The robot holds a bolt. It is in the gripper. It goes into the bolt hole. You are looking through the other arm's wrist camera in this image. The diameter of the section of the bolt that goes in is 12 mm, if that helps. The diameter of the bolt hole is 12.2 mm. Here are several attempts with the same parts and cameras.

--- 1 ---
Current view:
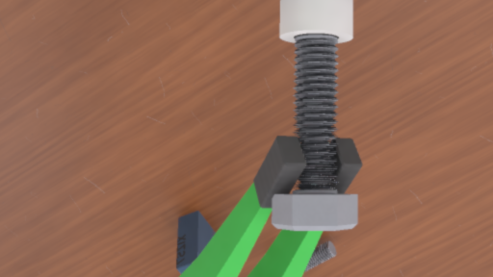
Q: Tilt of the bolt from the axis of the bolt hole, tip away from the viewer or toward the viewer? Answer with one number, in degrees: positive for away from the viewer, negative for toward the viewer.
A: 0.0
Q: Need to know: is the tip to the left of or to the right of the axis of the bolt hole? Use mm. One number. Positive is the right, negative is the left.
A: 0.0

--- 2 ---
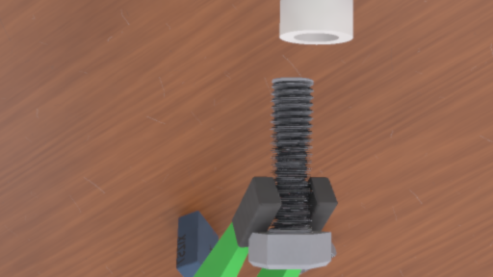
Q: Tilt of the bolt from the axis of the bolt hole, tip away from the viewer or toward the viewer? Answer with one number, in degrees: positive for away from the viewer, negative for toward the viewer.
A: 0.0
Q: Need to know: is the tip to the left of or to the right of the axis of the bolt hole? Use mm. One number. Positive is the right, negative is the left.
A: -6.3

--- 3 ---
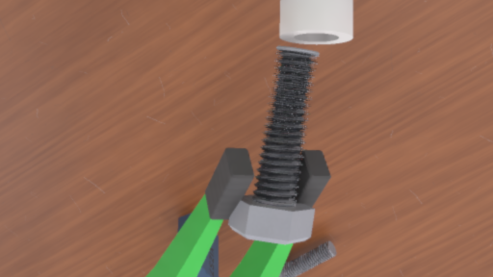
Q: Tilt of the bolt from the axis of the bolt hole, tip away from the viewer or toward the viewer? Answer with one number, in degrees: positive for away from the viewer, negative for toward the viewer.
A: -7.2
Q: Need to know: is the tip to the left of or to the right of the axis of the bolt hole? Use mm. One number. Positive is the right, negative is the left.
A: -4.8

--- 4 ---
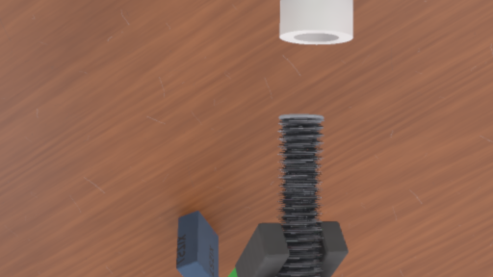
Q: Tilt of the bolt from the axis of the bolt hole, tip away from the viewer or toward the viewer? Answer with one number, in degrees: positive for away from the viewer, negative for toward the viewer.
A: 0.0
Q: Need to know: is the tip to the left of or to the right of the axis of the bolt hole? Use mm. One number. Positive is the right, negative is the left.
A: -3.7

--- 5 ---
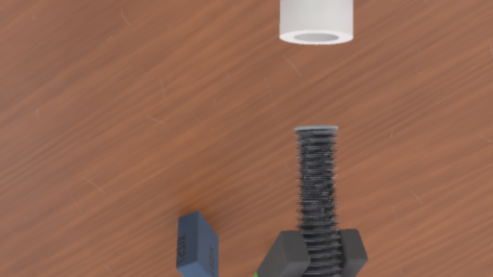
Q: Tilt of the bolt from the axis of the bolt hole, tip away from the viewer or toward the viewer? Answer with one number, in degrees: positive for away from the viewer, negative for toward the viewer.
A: 0.0
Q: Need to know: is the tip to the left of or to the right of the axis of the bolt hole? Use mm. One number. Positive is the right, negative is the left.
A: 0.2

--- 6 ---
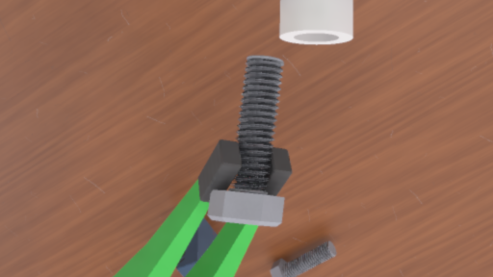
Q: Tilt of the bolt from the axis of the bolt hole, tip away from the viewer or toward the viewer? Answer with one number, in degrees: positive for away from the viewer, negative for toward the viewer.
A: 2.3
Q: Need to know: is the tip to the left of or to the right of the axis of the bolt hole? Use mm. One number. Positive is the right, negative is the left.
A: -14.4

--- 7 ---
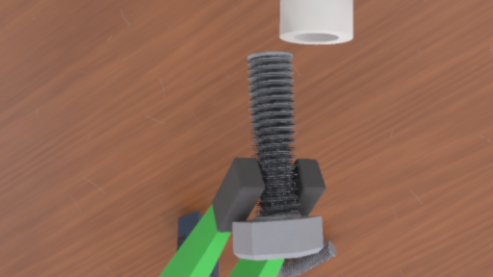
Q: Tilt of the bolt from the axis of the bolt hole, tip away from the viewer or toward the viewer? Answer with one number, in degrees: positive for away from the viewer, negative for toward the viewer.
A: 0.0
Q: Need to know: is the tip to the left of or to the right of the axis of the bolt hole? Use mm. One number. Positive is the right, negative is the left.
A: -12.0

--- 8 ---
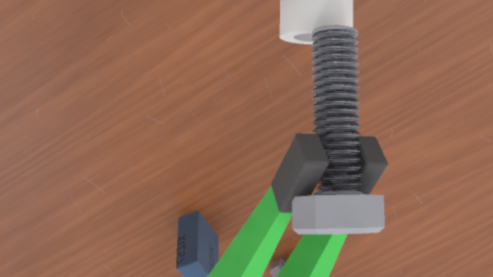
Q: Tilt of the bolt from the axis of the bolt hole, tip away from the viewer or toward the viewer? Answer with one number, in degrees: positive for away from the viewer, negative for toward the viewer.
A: 2.7
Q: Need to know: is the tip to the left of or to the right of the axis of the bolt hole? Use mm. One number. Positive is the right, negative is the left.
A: 4.7
